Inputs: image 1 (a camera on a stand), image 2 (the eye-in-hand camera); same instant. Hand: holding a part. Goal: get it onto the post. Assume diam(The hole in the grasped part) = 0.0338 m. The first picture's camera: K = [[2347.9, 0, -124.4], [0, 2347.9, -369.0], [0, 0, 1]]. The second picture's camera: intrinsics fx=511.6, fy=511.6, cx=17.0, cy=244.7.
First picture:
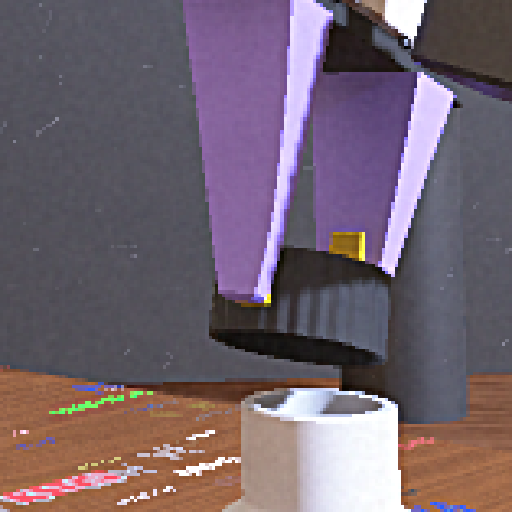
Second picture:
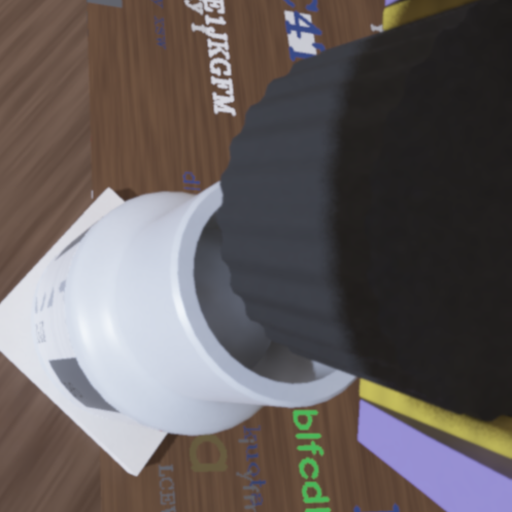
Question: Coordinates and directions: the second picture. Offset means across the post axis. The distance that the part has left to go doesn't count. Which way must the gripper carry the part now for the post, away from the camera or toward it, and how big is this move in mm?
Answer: Toward the camera, 2.7 mm.
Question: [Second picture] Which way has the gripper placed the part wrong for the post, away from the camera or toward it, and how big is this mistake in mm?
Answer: Away from the camera, 2.7 mm.
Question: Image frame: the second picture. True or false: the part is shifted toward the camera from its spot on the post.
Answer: False
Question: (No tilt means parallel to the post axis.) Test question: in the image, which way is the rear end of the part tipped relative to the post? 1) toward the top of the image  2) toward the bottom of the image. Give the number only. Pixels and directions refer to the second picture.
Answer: 2
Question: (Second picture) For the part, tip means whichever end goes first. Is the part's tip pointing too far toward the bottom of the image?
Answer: No
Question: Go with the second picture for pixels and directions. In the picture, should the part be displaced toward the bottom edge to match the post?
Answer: Yes
